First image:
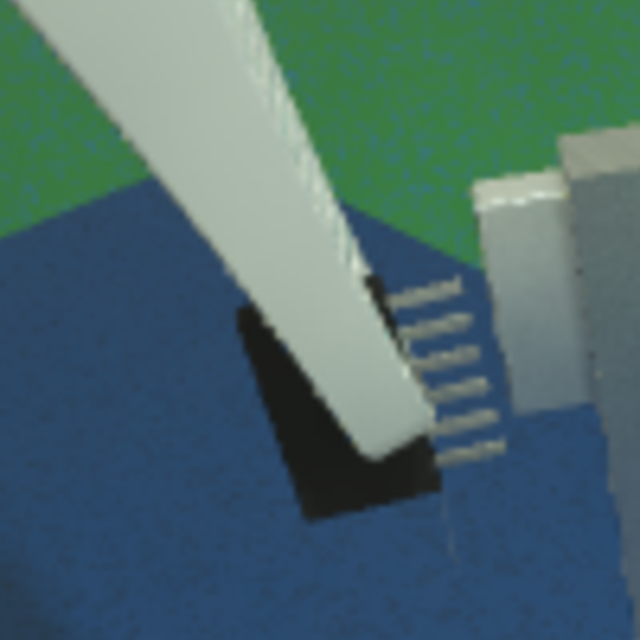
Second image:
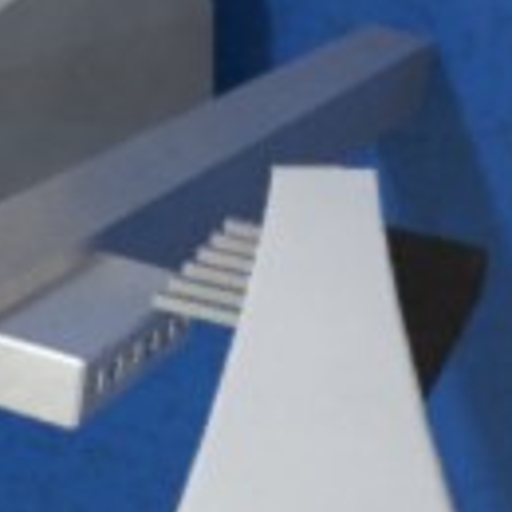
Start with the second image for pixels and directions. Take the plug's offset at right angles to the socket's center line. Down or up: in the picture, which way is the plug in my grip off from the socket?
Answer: up
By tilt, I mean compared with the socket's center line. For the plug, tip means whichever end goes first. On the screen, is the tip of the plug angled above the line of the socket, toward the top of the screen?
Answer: No
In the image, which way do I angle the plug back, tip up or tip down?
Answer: Tip up
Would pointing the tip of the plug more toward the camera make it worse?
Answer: Yes
